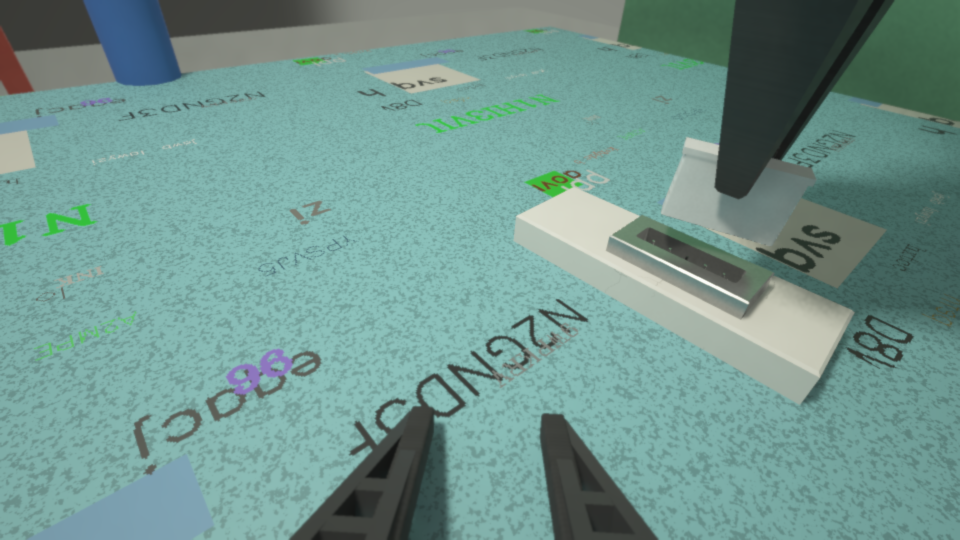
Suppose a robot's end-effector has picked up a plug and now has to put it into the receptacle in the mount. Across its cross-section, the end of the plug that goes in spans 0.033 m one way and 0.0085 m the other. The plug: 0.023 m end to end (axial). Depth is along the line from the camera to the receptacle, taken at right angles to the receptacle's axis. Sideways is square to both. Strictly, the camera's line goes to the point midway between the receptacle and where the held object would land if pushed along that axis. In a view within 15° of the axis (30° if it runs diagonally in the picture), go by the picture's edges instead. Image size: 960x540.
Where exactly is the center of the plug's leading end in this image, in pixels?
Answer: (714, 224)
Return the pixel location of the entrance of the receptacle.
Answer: (688, 252)
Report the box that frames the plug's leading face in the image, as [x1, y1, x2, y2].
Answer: [660, 203, 772, 247]
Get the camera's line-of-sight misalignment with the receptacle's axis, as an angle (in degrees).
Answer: 59
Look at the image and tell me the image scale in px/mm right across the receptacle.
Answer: 3.4
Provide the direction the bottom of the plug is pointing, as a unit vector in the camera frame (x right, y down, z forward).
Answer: [-0.11, 0.79, 0.60]
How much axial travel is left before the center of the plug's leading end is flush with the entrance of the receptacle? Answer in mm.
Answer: 9.1 mm
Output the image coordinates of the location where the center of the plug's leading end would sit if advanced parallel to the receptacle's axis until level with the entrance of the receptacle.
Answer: (705, 248)
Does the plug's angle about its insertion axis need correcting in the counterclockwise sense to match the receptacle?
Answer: No.
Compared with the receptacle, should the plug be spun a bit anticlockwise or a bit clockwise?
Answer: clockwise
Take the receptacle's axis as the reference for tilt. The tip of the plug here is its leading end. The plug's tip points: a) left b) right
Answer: a
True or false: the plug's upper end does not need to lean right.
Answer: true
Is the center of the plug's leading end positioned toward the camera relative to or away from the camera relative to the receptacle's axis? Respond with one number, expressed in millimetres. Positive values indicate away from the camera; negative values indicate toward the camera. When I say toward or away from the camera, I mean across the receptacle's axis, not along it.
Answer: 5.9
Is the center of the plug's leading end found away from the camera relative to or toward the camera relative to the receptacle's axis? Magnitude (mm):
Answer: 5.9 mm away
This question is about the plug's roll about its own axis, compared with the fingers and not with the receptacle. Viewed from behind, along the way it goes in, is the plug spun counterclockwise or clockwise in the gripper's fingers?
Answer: counterclockwise
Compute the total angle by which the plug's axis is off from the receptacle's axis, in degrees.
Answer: 4
